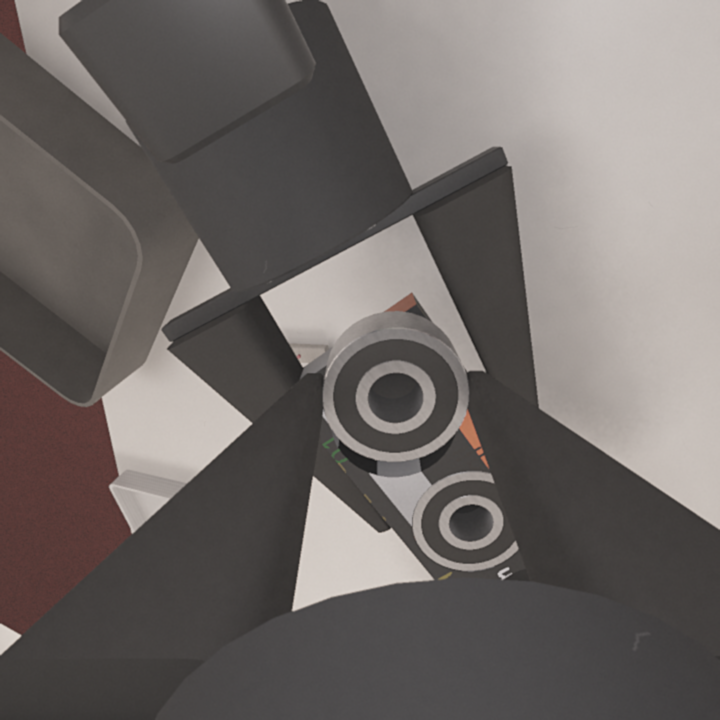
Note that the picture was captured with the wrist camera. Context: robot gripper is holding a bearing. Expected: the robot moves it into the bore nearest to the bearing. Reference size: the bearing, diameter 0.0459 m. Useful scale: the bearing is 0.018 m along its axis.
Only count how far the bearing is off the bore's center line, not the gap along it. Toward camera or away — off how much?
19.5 mm toward the camera.
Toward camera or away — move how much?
19.5 mm away from the camera.
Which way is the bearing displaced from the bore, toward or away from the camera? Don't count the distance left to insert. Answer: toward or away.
toward
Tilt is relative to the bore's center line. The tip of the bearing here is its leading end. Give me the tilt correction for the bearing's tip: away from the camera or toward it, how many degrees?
Away from the camera, 2°
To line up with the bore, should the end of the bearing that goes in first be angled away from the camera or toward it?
away
